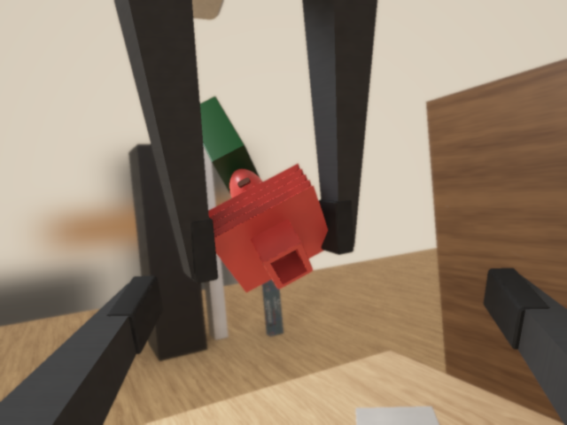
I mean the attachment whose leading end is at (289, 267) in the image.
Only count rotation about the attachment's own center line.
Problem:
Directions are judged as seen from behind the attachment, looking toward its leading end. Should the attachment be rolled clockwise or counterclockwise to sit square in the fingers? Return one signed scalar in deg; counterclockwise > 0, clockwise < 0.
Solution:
30.1
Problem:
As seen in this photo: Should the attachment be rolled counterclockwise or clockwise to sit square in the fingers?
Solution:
Clockwise
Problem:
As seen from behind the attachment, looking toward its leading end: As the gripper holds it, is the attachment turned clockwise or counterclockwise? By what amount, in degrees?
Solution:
Clockwise, 30.1°
